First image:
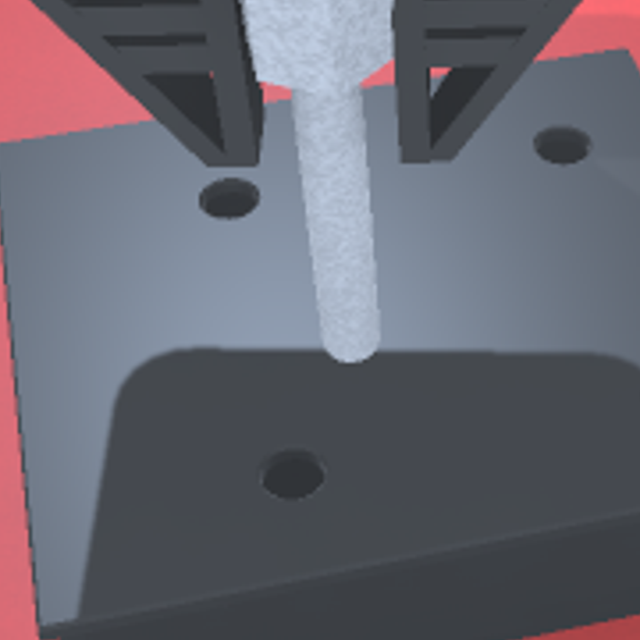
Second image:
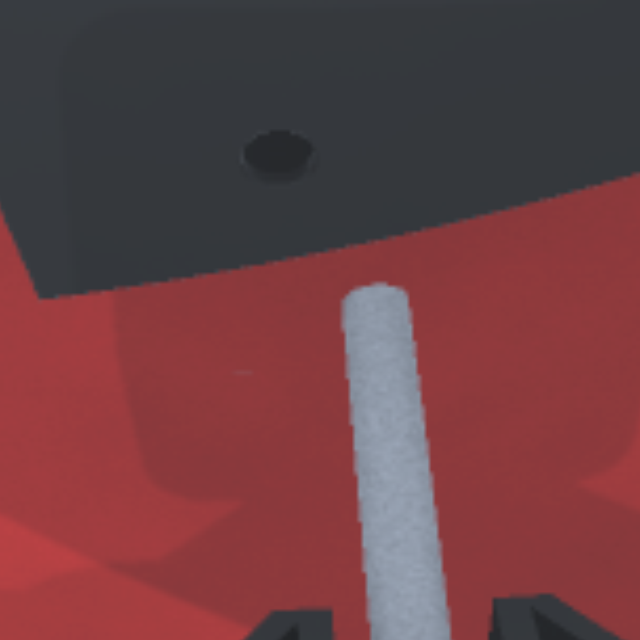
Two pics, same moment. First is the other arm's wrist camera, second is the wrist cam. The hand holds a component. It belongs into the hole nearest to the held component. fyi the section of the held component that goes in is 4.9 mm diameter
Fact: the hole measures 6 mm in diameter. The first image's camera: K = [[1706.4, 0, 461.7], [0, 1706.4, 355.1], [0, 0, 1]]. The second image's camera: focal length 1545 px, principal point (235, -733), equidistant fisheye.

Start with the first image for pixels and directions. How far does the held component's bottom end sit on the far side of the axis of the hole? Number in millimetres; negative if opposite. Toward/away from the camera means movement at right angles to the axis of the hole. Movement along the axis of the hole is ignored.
-0.9
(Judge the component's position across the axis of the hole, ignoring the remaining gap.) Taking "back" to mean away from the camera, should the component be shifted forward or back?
back
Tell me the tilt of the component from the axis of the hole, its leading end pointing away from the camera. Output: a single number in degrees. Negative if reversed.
10.8
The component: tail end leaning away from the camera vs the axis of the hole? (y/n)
no
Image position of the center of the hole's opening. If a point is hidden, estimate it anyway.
(292, 471)
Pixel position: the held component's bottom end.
(351, 337)
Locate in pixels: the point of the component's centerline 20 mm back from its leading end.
(336, 194)
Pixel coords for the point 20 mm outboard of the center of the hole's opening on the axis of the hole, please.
(276, 322)
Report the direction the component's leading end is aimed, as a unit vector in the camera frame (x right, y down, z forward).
[0.00, 0.53, 0.85]
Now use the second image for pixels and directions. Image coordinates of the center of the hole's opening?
(278, 159)
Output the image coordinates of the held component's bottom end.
(375, 303)
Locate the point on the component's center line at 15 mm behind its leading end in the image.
(393, 468)
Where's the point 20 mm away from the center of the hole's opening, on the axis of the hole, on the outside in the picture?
(290, 319)
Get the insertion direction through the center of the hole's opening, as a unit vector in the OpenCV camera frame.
[-0.02, -0.09, 1.00]
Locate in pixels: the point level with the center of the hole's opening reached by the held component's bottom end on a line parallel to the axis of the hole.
(354, 159)
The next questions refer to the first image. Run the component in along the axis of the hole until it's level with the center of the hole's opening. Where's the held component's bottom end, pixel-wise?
(360, 473)
